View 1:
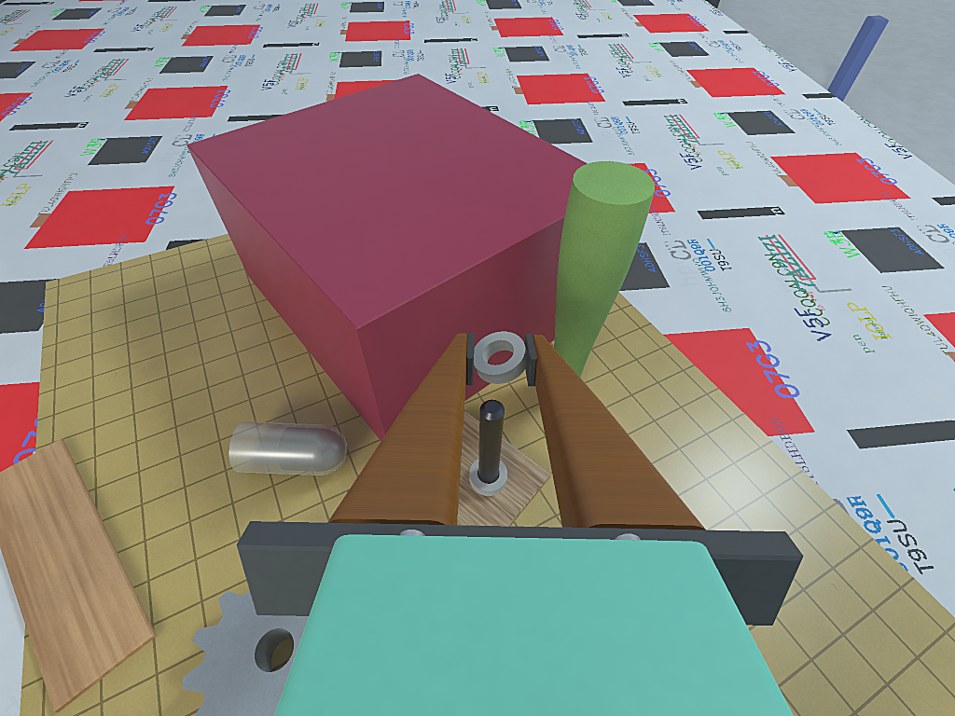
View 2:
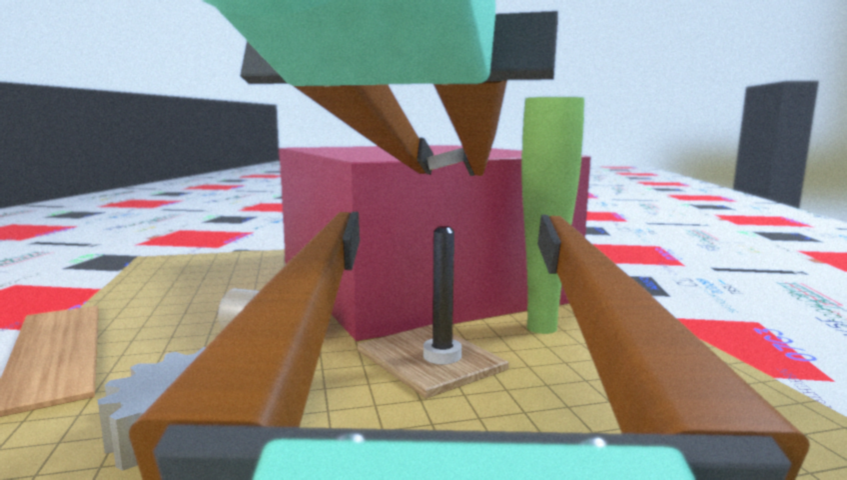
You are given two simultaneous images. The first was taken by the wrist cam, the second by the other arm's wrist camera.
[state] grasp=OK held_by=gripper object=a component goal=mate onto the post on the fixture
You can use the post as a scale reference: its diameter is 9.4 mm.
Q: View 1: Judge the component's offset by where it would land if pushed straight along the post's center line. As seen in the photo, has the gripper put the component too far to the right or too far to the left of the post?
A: It has put it too far to the right.
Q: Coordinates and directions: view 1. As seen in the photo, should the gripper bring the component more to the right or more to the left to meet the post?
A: It should bring it more to the left.
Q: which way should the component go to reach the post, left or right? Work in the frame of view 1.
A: left
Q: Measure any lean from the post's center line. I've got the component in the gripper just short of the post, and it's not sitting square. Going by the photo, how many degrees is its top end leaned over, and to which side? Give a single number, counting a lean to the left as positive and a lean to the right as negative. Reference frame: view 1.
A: 16°
